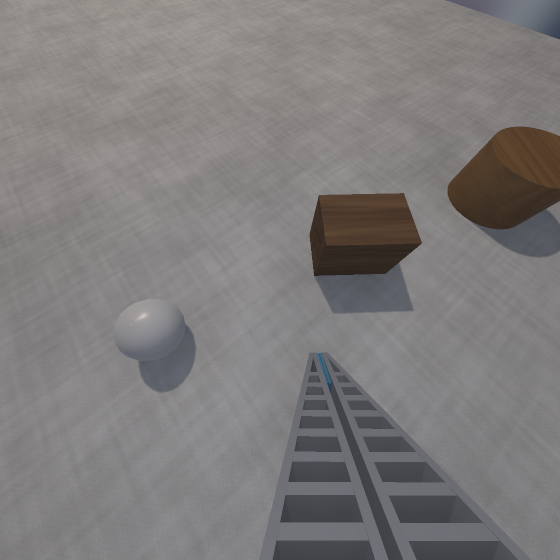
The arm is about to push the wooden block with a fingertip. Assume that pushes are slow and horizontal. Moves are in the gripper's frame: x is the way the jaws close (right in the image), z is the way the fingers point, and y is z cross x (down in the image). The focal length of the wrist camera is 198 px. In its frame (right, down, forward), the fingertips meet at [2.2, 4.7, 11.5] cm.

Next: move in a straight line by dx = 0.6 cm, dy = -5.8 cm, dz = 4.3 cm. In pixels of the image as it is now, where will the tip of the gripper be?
[319, 253]

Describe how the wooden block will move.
It slides, and turns clockwise by about 20° (seen from above).
